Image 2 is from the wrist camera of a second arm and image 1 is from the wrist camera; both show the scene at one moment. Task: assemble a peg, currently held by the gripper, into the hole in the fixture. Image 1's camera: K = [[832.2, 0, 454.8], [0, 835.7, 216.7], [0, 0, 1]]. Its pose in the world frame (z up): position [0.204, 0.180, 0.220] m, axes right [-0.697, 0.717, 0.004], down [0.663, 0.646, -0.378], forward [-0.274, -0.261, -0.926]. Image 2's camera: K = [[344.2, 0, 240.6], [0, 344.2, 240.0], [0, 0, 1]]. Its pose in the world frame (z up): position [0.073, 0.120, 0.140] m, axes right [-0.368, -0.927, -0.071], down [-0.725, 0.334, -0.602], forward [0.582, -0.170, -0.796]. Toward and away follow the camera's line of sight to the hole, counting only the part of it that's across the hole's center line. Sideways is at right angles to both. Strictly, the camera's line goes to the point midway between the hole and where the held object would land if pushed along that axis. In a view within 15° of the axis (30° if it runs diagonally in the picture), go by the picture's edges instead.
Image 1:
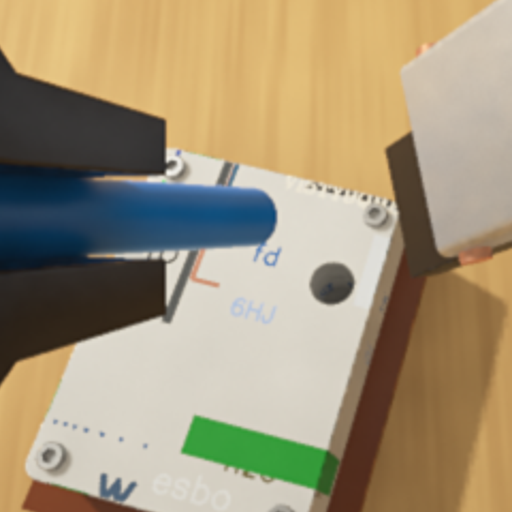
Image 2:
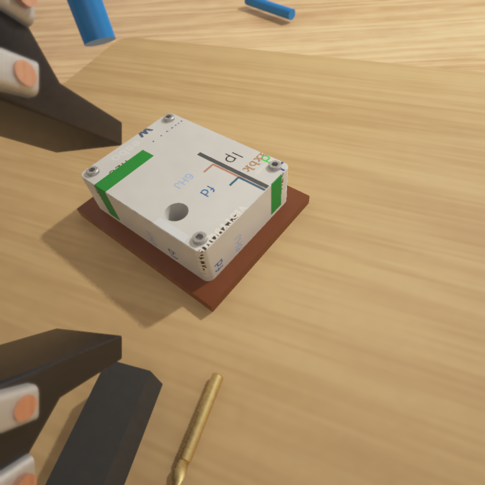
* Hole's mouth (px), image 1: [332, 283]
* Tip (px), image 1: [251, 217]
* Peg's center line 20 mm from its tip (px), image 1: [169, 217]
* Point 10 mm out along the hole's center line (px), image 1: [326, 269]
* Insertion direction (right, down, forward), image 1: [0.00, 0.38, 0.93]
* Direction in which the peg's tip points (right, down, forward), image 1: [0.33, 0.00, 0.94]
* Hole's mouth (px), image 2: [176, 211]
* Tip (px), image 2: [100, 41]
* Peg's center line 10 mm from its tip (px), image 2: [85, 2]
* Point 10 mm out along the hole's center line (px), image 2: [171, 195]
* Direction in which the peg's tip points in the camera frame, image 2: [0.25, 0.88, 0.41]
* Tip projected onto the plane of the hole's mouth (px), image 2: [159, 200]
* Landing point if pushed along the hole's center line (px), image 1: [316, 326]
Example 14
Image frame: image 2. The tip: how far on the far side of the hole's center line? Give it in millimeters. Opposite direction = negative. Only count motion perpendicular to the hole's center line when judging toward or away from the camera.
9.9
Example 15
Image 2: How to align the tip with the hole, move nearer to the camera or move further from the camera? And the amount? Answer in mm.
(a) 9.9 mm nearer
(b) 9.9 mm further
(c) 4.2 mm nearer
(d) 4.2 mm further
a
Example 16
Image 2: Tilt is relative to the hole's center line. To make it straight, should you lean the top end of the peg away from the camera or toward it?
toward
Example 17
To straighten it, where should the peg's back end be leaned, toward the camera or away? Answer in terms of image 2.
It should be leaned toward the camera.
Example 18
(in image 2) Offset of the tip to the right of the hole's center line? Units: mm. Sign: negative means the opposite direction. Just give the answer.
-5.3
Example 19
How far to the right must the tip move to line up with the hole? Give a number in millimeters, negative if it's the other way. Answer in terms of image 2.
5.3
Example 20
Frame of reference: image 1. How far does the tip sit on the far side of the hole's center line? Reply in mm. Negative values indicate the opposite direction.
-7.9
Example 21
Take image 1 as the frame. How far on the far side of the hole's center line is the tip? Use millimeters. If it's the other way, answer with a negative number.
-7.9
